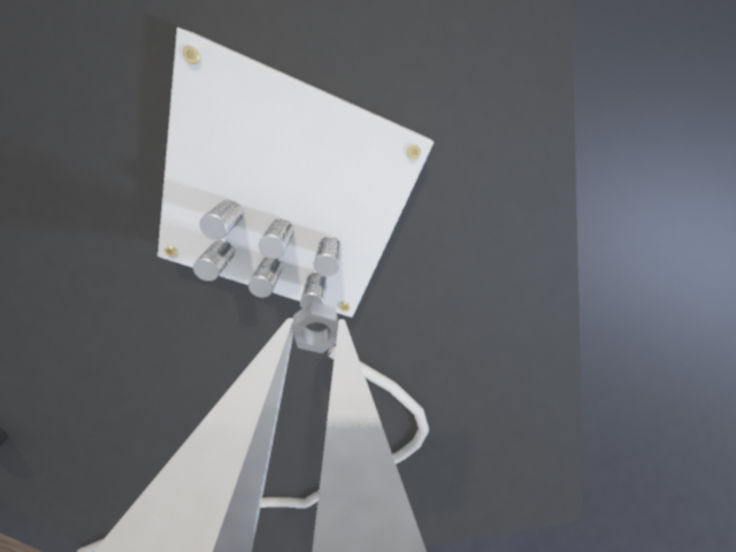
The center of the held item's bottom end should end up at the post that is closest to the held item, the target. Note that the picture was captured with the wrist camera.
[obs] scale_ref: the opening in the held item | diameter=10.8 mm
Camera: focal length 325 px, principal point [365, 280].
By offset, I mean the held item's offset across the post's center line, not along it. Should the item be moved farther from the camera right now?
No
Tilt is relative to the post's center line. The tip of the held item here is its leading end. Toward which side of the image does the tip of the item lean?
Left
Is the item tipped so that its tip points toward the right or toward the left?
Its tip points toward the left.
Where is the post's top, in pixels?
[311, 303]
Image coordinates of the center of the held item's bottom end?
[317, 320]
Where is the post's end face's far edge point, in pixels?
[309, 312]
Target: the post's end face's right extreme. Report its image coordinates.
[323, 306]
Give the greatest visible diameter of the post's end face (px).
24 px
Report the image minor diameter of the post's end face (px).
19 px
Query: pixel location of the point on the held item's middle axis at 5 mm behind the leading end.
[316, 328]
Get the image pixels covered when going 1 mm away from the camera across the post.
2.0
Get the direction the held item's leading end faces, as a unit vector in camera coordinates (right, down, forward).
[-0.10, -0.48, 0.87]
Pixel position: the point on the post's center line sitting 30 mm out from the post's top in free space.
[299, 356]
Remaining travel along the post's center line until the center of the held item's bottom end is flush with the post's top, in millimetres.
7.7 mm
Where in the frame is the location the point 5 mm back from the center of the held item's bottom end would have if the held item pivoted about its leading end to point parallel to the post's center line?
[315, 328]
